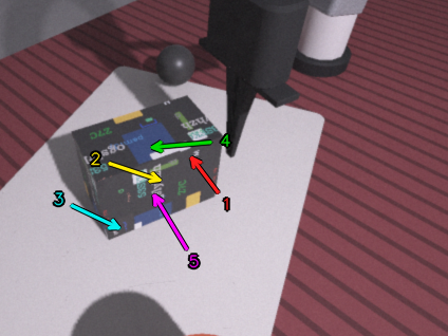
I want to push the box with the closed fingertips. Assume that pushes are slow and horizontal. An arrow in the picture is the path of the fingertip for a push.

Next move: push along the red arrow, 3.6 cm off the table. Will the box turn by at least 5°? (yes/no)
yes
